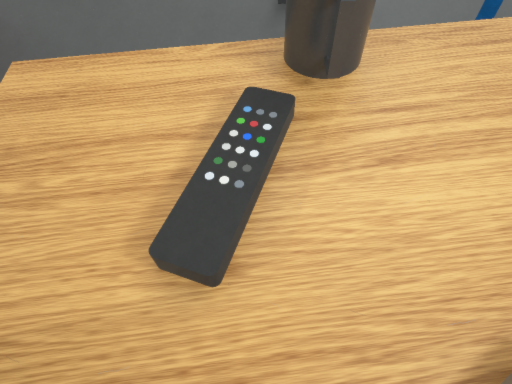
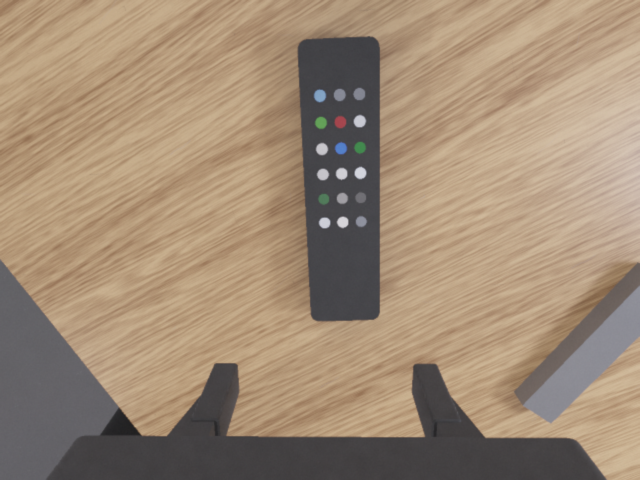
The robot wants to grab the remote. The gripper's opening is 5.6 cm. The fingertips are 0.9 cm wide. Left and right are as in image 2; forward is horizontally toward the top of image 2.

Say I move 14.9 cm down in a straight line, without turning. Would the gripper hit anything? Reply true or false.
false
